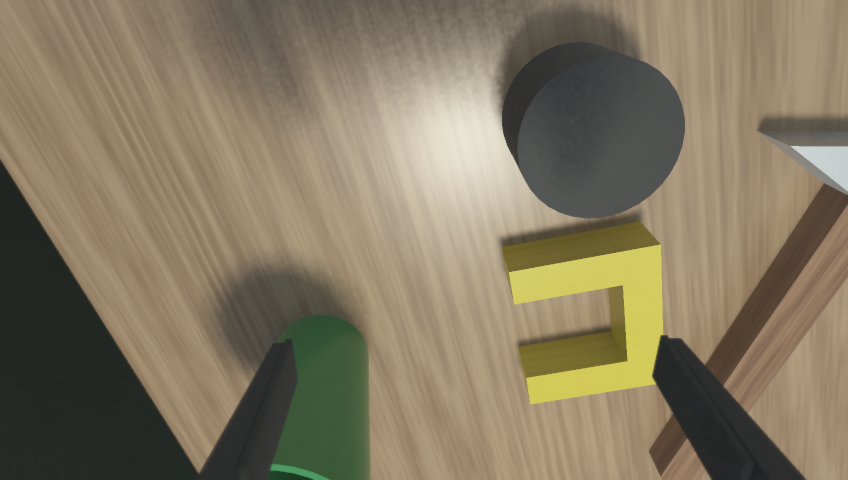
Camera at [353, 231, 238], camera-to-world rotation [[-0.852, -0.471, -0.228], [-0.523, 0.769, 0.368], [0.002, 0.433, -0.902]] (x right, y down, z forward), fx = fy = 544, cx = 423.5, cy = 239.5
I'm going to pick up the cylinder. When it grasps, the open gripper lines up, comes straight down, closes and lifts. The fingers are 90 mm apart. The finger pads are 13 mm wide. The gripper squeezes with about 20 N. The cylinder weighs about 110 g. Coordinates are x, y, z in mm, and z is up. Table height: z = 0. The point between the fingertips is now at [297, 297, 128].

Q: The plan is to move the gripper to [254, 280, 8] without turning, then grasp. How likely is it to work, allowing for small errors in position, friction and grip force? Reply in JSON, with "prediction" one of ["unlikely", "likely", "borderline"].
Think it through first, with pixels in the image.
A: Open fingertips: [453, 207] and [652, 204]
Their height above the table: 8 mm
Way in: clear.
Between the pads: nothing. They close 3 mm to the side of it.
Answer: {"prediction": "unlikely"}

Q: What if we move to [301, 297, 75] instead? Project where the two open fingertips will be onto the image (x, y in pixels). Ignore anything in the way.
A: [318, 255] and [586, 252]

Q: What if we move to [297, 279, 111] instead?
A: [339, 272] and [678, 267]

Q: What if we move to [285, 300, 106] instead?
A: [345, 336] and [651, 332]

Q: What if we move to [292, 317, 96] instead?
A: [304, 345] and [587, 342]
